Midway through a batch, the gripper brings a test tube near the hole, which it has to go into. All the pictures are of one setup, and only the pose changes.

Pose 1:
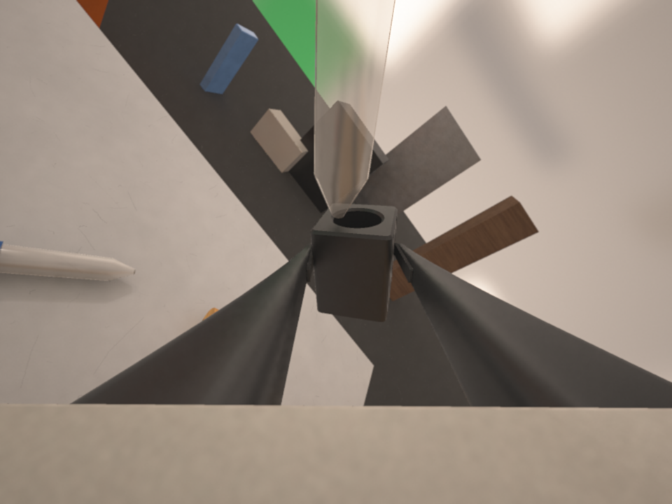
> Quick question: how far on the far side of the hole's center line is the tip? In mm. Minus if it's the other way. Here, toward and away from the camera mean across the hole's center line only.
-4.7
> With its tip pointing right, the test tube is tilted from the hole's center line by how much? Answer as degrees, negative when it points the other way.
-6
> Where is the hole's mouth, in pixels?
(357, 217)
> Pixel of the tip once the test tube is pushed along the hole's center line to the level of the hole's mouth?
(338, 221)
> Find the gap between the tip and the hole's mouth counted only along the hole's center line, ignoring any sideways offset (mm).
3.1 mm

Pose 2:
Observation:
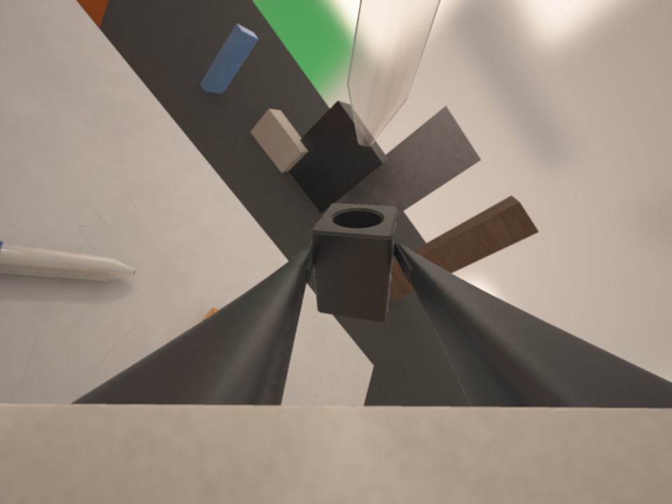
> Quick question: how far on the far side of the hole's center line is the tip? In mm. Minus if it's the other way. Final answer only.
-3.5
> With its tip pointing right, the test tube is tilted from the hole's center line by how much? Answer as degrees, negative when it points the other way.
-12
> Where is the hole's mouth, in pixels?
(357, 217)
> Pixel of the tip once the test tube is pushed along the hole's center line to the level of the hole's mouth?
(363, 220)
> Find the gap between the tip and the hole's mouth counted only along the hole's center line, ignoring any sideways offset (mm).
29.2 mm

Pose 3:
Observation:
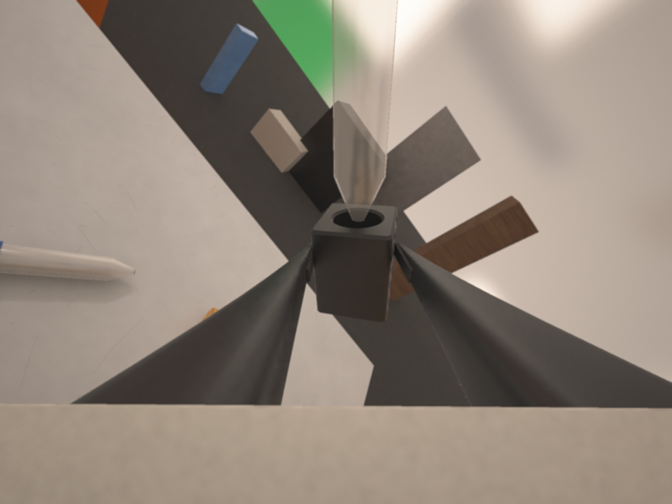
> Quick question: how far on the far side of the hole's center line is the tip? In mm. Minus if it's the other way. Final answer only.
-3.2
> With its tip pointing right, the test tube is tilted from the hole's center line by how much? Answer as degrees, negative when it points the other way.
-1
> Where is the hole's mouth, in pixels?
(357, 217)
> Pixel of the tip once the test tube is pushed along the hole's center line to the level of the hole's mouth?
(358, 220)
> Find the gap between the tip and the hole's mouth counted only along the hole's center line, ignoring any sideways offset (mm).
0.3 mm

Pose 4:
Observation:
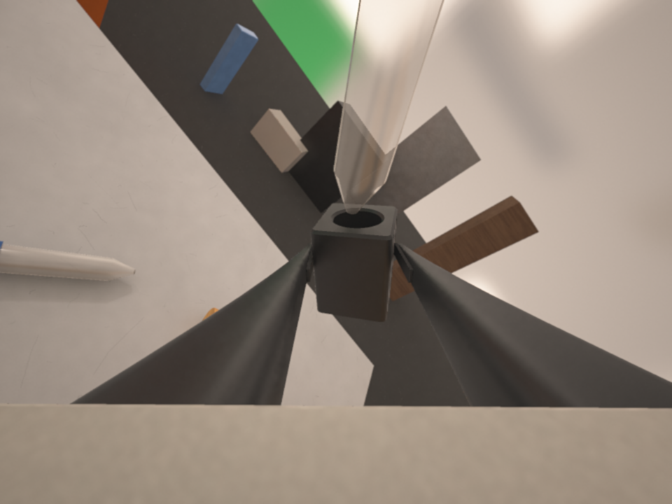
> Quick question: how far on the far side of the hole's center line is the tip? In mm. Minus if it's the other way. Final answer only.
-1.5
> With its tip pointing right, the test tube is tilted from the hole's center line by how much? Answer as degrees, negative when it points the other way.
-11
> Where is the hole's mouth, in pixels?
(357, 217)
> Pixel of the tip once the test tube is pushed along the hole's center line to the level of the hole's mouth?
(351, 218)
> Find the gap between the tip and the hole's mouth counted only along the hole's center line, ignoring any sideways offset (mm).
3.6 mm

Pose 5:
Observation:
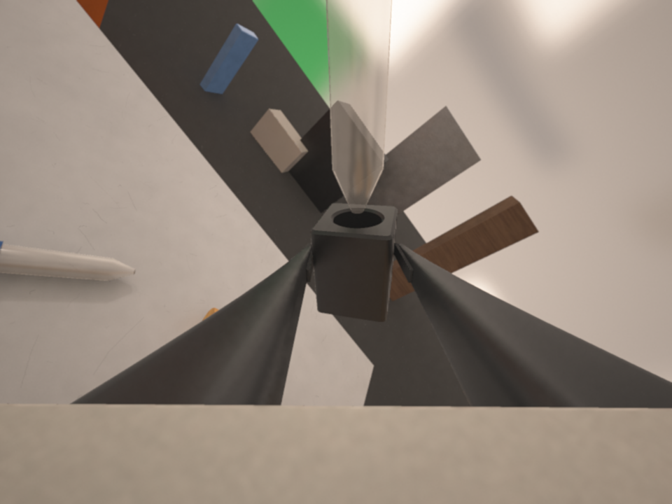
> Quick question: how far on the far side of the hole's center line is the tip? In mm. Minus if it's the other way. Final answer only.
0.0
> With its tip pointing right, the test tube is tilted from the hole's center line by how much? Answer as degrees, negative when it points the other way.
0
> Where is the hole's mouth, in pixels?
(357, 217)
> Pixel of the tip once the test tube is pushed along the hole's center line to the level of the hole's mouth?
(357, 217)
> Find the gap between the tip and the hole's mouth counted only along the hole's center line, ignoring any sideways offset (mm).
2.6 mm

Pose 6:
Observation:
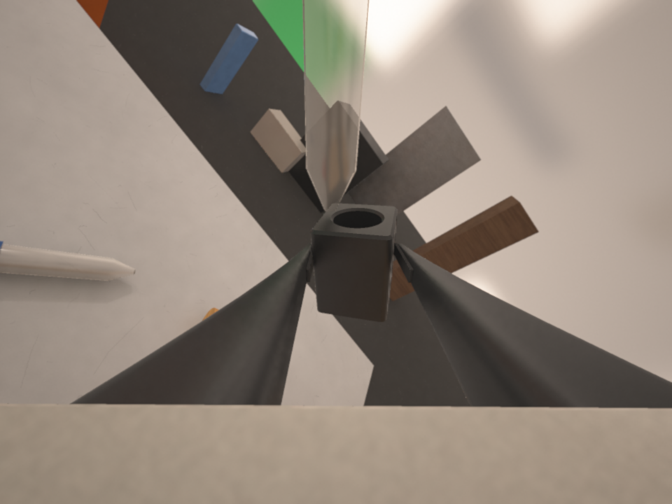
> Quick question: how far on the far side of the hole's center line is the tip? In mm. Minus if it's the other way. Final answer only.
2.9
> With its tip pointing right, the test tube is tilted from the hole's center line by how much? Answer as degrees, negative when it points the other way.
-4
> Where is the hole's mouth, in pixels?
(357, 217)
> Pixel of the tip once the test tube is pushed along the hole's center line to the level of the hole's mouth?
(330, 215)
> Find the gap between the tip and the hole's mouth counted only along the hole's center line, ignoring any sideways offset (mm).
2.5 mm

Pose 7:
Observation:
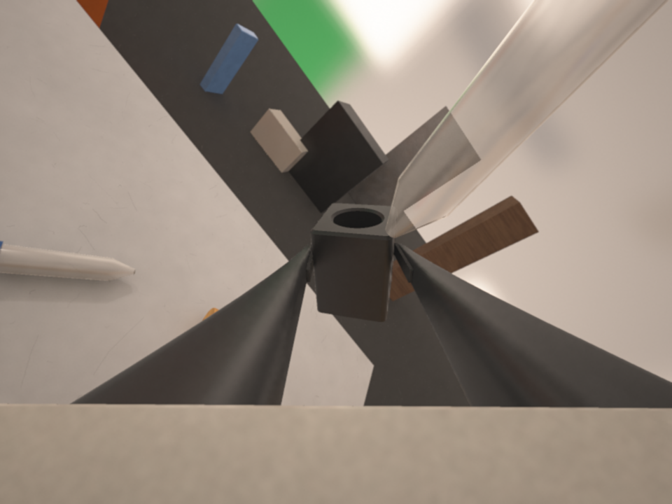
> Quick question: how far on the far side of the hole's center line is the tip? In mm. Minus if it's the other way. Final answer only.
-17.1
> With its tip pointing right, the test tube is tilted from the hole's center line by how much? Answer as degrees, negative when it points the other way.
-31
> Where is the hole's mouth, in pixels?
(357, 217)
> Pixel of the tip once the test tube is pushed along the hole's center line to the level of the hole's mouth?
(390, 236)
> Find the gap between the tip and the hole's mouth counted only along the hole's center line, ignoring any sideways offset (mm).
1.5 mm

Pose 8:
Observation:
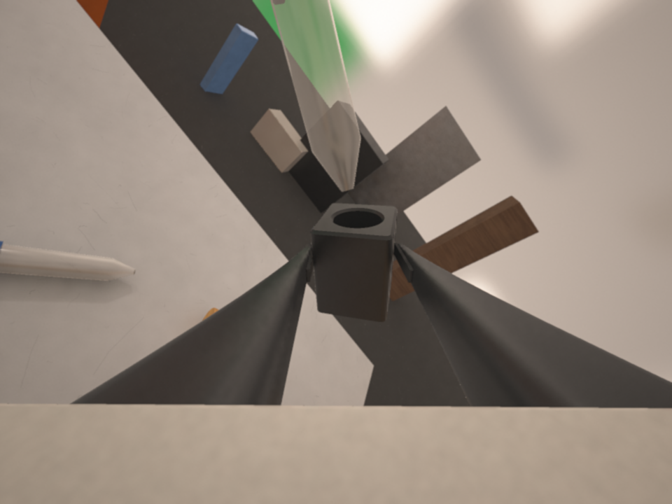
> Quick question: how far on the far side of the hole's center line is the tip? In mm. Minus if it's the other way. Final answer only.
1.3
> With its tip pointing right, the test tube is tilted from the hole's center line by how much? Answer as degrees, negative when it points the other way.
14
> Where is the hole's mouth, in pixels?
(357, 217)
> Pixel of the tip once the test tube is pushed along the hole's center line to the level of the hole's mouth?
(347, 216)
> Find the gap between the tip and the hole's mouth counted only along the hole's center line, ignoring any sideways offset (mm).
11.2 mm
